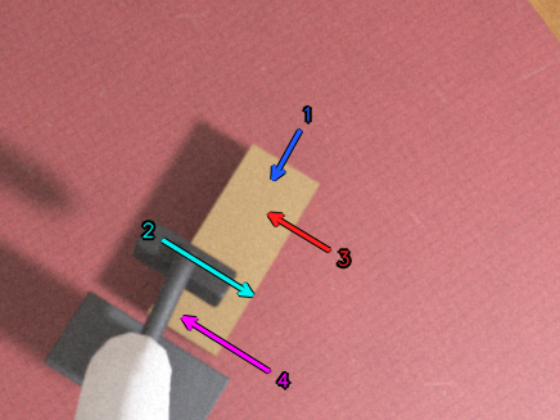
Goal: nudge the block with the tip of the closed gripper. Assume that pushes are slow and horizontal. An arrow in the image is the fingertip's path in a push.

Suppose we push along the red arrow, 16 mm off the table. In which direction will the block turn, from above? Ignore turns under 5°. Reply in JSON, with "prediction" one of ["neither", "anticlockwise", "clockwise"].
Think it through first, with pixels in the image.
The push goes from (328, 250) to (270, 214).
In the image, it goes mostly left.
The center of mass is at (233, 251).
The push's line passes above the center of mass.
Pushing left, above the center of mass, turns it counterclockwise.
Answer: {"prediction": "anticlockwise"}
